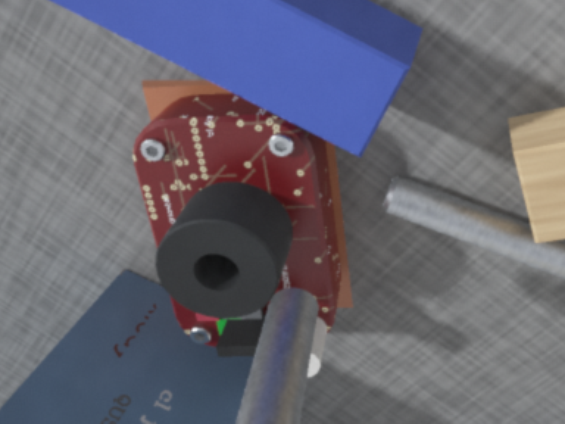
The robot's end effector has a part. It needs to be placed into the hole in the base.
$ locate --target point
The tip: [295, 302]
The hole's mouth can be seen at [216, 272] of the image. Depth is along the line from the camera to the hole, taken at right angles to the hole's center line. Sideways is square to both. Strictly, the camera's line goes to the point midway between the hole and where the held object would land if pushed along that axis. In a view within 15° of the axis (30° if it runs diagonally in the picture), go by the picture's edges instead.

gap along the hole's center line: 6 mm
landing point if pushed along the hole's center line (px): [302, 274]
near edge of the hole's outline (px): [222, 255]
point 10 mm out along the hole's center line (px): [193, 318]

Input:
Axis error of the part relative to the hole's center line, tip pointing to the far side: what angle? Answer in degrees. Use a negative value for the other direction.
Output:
0.9
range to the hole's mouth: 10.1 cm
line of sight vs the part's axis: 45.8°

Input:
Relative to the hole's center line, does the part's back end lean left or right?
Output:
right

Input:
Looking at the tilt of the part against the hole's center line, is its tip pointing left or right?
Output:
left
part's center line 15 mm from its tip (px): [275, 388]
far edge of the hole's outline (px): [210, 289]
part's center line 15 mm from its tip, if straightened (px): [271, 388]
